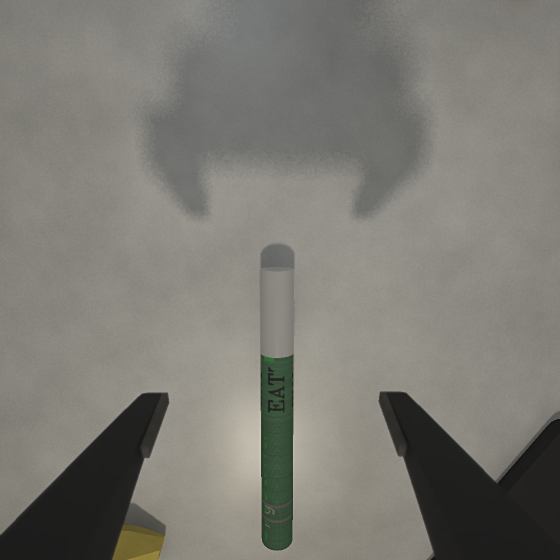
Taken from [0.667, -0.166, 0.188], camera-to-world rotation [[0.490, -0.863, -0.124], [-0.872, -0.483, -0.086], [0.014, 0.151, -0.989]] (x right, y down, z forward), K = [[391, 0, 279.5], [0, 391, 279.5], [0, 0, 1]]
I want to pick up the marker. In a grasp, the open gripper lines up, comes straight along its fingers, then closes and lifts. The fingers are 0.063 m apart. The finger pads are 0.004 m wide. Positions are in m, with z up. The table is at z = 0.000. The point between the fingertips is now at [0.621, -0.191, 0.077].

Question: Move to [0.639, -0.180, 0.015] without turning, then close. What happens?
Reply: It slips out as the fingers close.

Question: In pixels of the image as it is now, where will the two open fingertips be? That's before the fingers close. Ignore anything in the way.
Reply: [200, 291] and [341, 291]

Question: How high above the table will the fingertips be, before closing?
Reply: 0.015 m
